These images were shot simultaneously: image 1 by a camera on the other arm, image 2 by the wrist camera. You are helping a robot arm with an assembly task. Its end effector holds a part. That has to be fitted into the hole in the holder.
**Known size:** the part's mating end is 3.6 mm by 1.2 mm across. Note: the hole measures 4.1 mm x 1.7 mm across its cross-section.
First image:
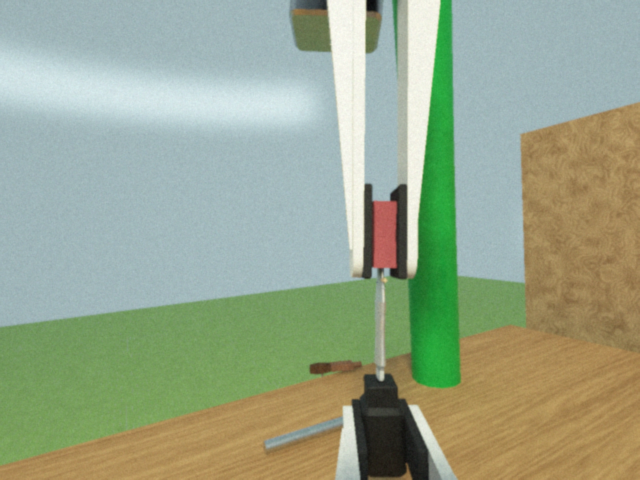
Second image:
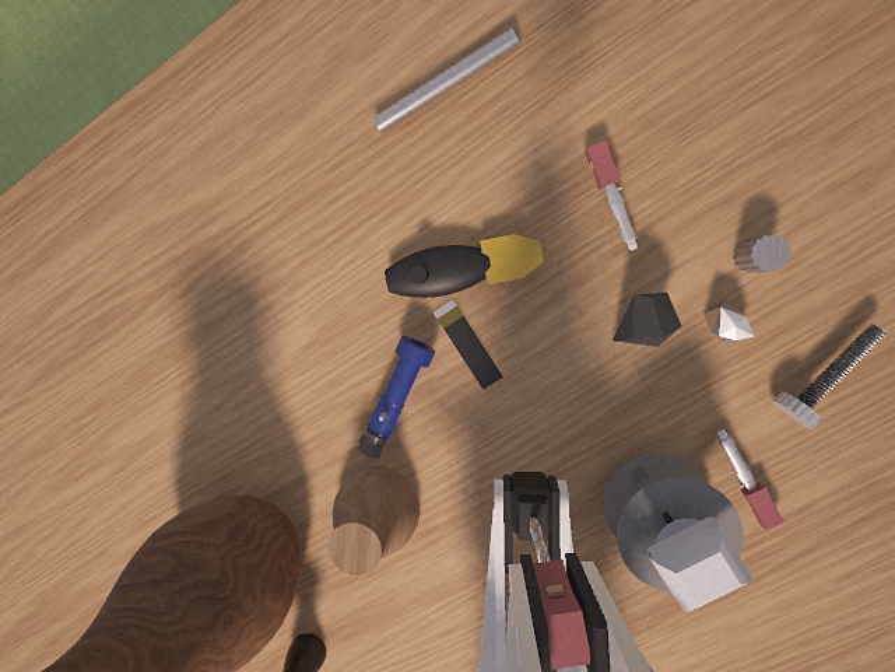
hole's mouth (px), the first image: (379, 379)
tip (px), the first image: (379, 379)
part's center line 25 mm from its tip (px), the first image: (380, 292)
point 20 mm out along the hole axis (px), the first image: (377, 310)
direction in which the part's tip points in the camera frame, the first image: [-0.01, 1.00, -0.06]
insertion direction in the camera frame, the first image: [0.03, 1.00, -0.04]
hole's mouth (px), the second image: (533, 521)
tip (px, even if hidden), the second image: (533, 522)
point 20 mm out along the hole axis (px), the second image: (539, 556)
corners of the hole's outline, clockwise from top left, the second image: (530, 514), (536, 514), (536, 529), (530, 529)
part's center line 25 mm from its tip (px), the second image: (546, 566)
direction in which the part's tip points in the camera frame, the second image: [0.06, -0.02, 1.00]
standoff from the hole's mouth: 0 mm
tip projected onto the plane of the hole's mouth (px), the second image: (533, 522)
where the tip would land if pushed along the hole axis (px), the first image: (379, 380)

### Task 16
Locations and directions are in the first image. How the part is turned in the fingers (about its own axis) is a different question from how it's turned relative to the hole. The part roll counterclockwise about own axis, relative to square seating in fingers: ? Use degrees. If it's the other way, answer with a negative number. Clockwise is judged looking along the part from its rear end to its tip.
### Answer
+7

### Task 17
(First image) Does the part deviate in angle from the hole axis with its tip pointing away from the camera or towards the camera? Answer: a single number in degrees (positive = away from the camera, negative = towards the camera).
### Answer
-1

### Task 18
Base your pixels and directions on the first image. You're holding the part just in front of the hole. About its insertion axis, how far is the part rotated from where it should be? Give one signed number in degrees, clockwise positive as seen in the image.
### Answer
-10°

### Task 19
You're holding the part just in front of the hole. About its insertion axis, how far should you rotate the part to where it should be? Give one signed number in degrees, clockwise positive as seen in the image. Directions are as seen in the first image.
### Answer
+10°

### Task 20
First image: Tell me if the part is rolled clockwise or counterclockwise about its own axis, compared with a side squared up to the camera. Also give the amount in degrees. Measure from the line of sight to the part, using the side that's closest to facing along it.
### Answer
Hard to tell from this view: somewhere between 10° counterclockwise and 48° counterclockwise. A closer look or another angle would help.

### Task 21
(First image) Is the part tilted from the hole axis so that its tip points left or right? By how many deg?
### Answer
2° left

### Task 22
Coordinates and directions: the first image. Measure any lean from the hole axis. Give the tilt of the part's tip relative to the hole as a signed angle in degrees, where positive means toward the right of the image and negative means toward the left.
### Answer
-2°
